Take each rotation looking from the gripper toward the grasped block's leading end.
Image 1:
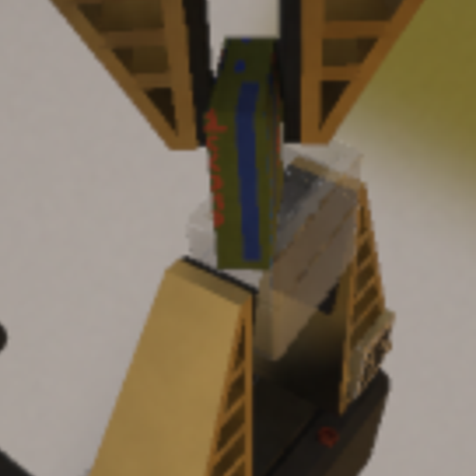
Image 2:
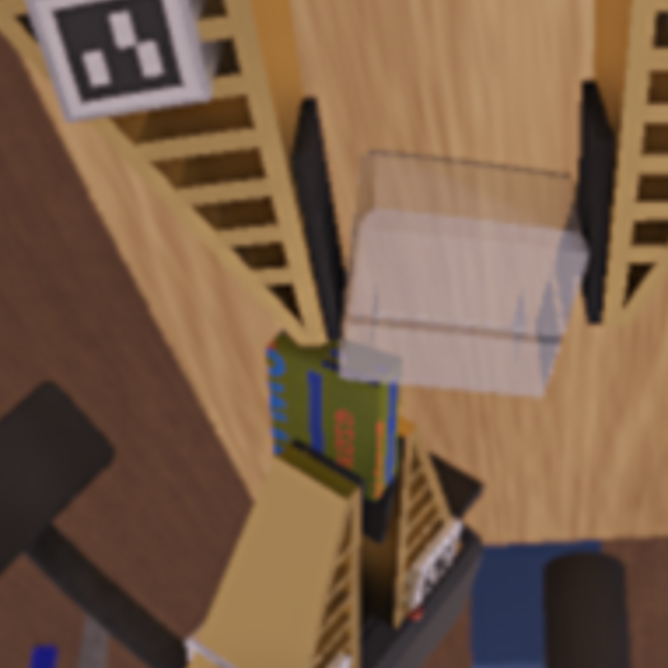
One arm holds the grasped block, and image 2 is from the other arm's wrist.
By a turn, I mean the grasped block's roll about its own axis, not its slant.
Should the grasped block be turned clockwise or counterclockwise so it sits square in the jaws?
counterclockwise
